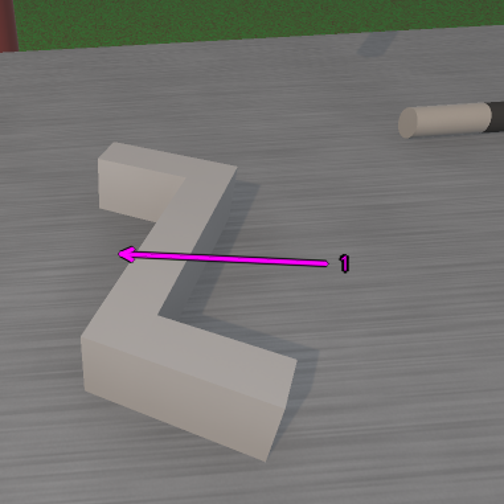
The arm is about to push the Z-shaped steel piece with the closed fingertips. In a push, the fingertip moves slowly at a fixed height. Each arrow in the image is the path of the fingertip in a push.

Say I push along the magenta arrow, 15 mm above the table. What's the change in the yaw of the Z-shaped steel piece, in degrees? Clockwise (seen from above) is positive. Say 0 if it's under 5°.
-27
